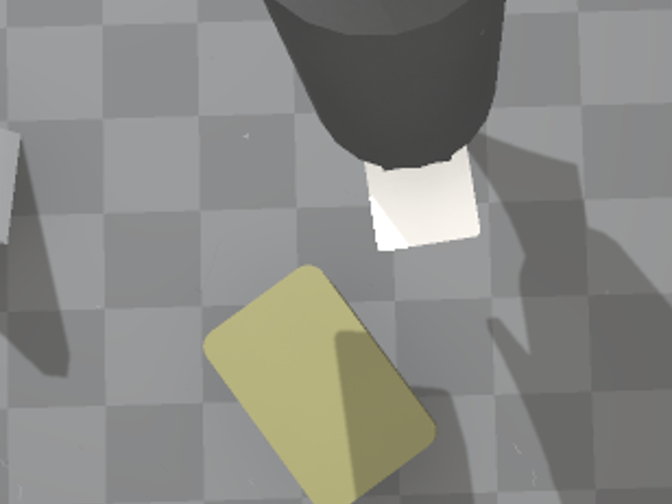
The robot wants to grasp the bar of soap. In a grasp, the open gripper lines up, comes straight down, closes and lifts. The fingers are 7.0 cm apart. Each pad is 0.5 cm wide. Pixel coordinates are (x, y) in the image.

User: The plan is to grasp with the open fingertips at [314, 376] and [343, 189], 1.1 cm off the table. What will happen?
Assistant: A finger hits the bar of soap on the way in.
